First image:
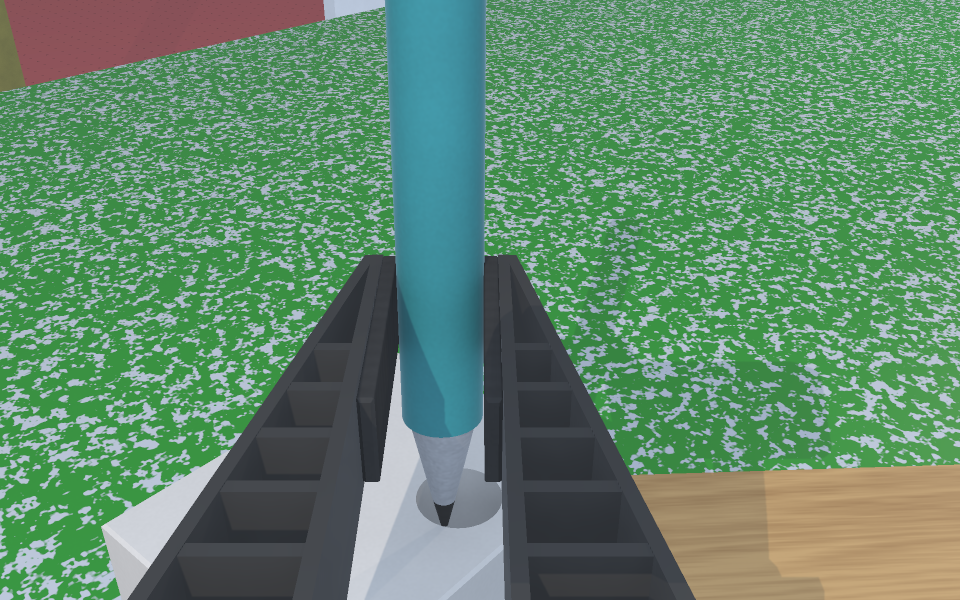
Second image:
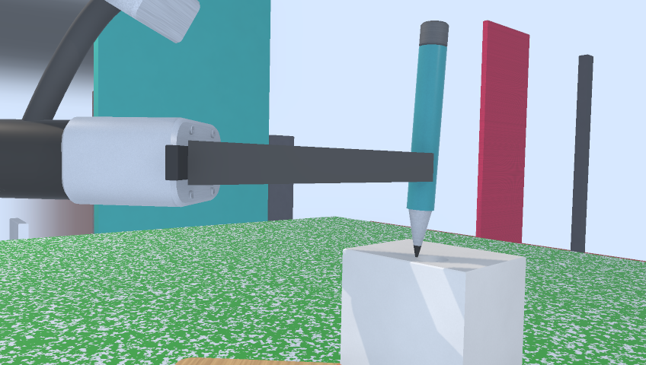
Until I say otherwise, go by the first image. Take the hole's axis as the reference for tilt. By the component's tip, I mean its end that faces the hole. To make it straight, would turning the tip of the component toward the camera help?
No

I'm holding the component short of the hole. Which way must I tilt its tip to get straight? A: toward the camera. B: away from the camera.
B

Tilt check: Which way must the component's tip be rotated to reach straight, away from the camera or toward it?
The tip must be rotated 3° away from the camera.

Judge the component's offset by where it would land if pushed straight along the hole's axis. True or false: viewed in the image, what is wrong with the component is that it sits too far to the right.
False

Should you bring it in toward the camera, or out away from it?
Out away from it

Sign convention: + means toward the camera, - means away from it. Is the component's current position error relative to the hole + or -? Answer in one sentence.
The error is +.

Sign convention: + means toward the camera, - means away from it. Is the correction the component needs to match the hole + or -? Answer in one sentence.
The correction is -.
